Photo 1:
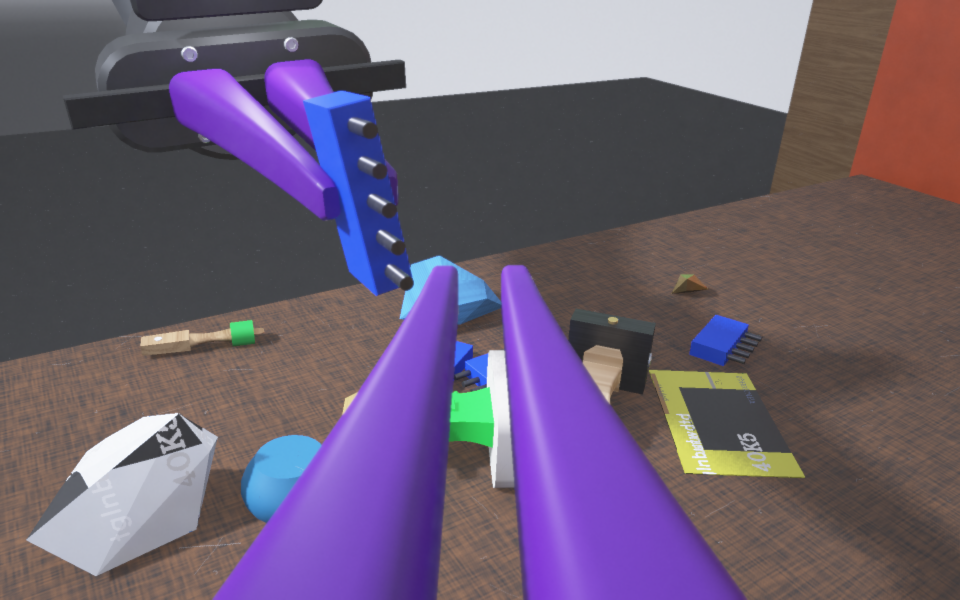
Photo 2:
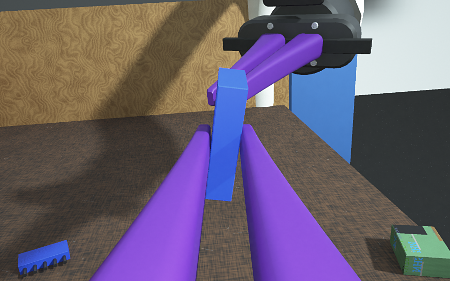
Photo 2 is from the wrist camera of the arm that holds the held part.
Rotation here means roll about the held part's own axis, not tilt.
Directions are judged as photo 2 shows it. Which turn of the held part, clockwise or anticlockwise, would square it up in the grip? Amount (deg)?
7° anticlockwise
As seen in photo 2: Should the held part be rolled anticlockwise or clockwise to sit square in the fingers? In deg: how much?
7° anticlockwise
